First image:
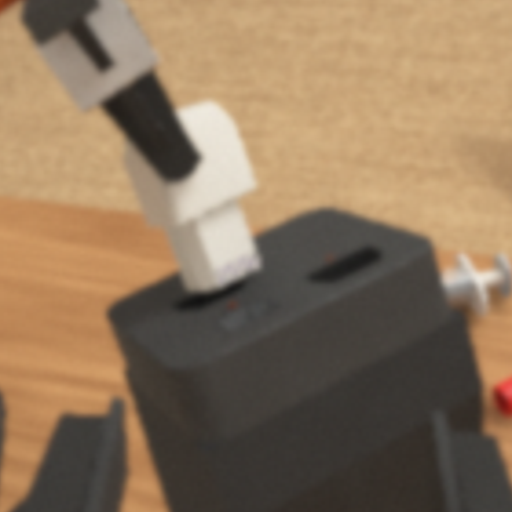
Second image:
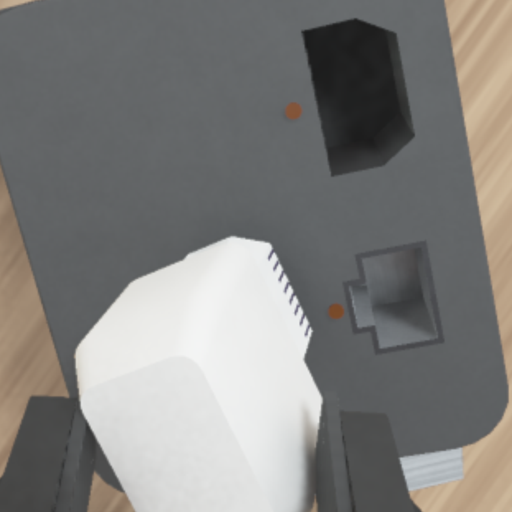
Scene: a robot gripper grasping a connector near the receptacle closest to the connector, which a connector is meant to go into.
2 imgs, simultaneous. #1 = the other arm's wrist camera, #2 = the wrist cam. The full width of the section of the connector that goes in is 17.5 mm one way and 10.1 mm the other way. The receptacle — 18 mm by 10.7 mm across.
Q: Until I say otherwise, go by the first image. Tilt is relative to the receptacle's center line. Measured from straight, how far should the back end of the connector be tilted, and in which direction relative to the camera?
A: 7.5°, toward the camera
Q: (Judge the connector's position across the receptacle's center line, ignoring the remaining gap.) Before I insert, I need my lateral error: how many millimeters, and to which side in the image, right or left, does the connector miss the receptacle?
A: 5.0 mm, right
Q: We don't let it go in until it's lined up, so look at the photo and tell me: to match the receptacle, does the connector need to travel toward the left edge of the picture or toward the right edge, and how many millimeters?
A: Toward the left edge, 5.0 mm
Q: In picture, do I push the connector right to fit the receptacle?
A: No
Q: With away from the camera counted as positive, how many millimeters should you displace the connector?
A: 1.0 mm
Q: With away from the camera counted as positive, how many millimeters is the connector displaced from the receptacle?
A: -1.0 mm
